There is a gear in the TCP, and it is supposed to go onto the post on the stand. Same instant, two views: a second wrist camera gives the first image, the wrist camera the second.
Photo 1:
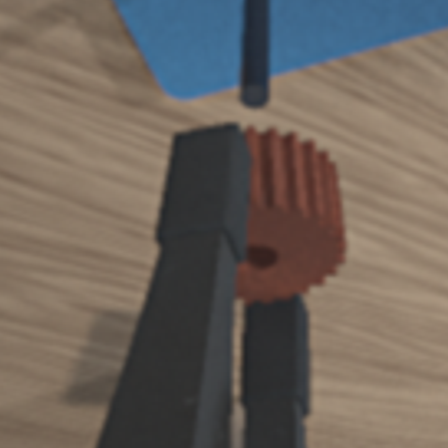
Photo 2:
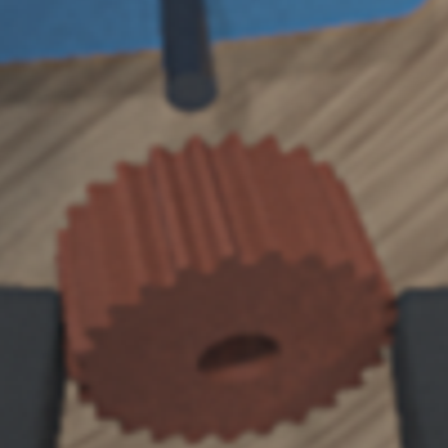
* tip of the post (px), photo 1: (254, 97)
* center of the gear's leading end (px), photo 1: (252, 183)
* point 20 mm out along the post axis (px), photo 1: (253, 175)
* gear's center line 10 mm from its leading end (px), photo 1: (254, 233)
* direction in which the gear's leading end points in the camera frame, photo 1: [-0.10, -0.70, 0.70]
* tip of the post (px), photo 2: (191, 93)
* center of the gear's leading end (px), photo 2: (206, 240)
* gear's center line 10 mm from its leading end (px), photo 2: (228, 319)
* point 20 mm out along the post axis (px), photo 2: (204, 226)
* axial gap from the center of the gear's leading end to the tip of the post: 21.9 mm
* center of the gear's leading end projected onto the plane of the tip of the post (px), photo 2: (191, 94)
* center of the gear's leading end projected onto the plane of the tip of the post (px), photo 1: (253, 97)
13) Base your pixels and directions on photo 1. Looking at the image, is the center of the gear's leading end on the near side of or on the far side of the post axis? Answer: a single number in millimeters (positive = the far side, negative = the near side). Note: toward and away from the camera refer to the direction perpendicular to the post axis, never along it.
0.0
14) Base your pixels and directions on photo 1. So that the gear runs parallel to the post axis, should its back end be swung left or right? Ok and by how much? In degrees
left, 2.4 degrees
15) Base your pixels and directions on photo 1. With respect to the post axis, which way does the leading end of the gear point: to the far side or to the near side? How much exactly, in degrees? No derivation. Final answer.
near side, 6.2 degrees
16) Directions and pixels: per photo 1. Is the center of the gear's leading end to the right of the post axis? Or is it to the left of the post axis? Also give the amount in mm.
left, 0.1 mm
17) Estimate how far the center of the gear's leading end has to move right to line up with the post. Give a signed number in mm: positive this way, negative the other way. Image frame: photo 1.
0.1
